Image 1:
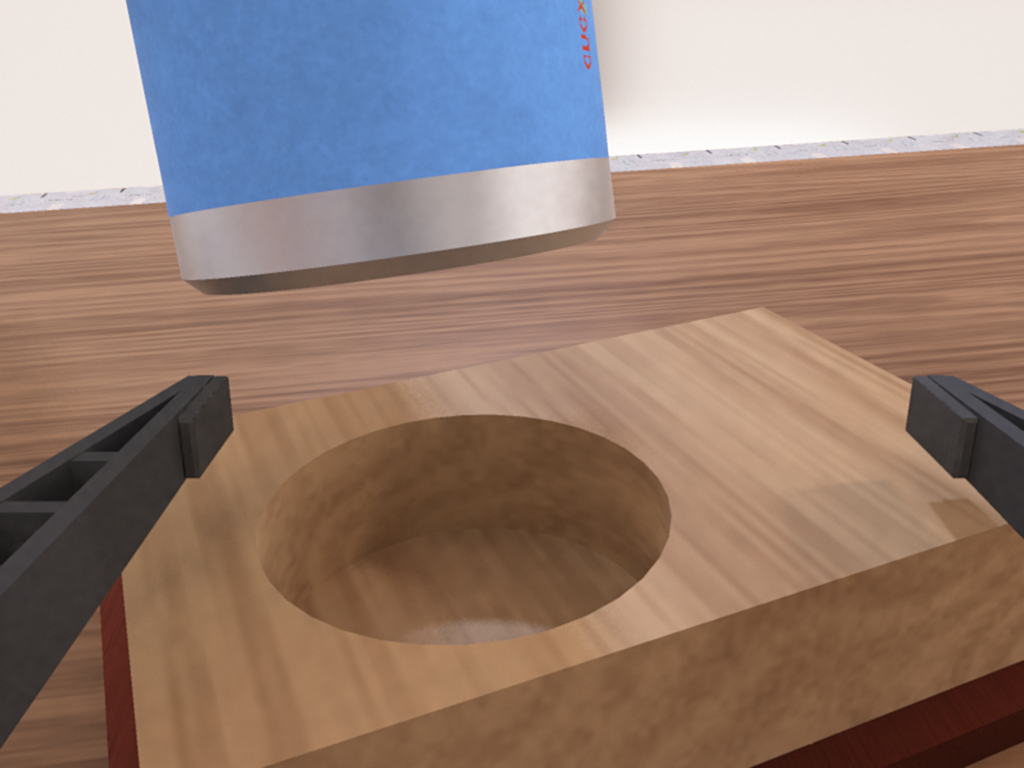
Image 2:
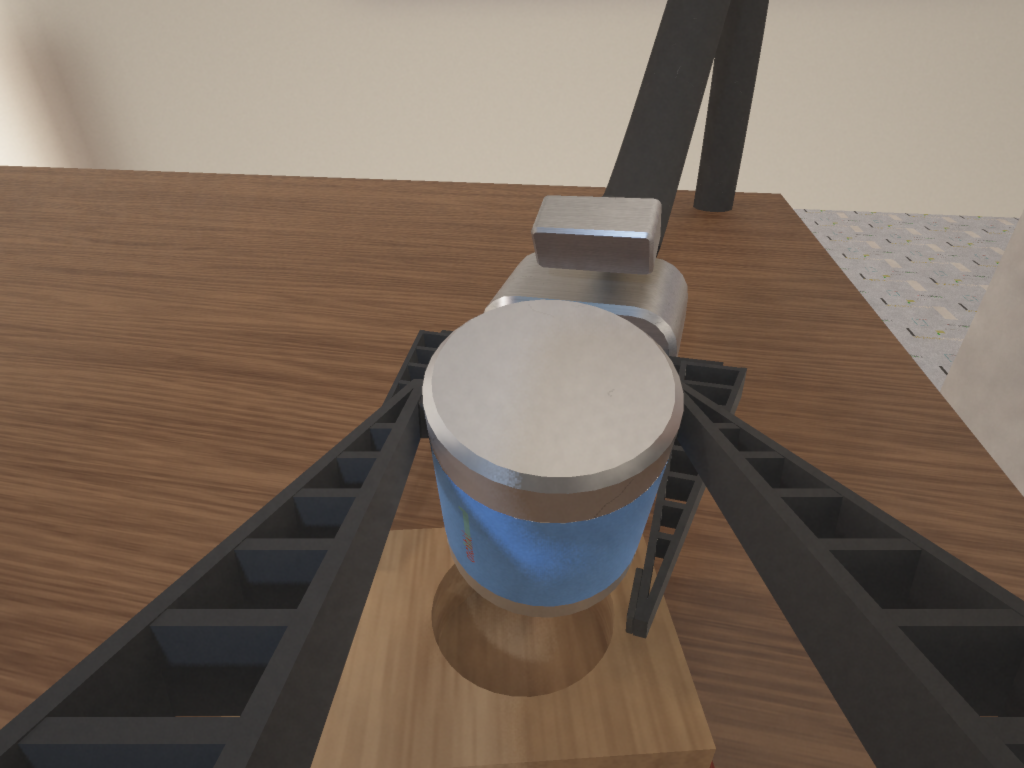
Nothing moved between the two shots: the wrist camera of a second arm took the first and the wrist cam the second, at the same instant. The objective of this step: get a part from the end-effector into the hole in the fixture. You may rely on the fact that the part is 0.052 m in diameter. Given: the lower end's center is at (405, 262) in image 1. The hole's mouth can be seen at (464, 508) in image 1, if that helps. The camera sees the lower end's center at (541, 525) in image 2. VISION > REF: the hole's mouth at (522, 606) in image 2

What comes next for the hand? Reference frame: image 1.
Tilt the part's upper end 4° to the right and 15° nearer to the camera, pivoting on its lower end. Shift the part 5 mm to the right. Then push it straight in.
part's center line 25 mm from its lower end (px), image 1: (372, 49)
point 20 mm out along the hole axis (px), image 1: (455, 377)
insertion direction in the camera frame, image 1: [0.04, 0.90, 0.43]
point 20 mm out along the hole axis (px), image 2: (522, 562)
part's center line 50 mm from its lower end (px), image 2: (550, 407)
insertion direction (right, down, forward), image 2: [0.01, 0.85, 0.53]
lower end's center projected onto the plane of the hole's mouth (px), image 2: (539, 608)
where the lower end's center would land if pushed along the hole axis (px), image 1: (427, 512)
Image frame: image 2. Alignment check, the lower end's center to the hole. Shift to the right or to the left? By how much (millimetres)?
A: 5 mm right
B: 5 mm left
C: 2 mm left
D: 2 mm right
B
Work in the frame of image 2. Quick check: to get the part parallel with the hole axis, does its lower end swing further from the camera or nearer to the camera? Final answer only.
nearer
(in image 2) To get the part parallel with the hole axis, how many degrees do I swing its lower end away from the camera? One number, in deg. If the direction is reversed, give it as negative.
-15
